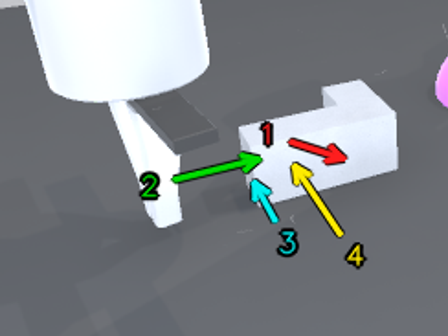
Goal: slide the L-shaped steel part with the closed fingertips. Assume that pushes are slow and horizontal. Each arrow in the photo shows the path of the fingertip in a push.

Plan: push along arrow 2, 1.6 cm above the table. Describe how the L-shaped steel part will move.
It slides along with almost no turn.
